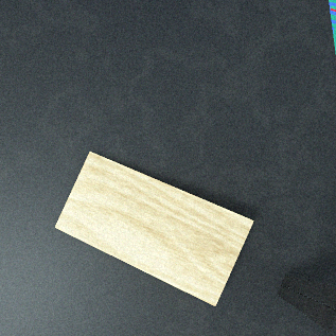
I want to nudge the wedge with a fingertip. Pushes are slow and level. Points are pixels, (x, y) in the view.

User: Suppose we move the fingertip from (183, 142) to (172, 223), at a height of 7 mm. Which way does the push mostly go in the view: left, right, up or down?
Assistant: down

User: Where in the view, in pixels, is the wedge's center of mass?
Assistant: (168, 233)

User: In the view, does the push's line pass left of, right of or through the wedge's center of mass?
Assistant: Through it

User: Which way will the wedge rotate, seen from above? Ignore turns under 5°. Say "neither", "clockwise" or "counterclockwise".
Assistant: neither
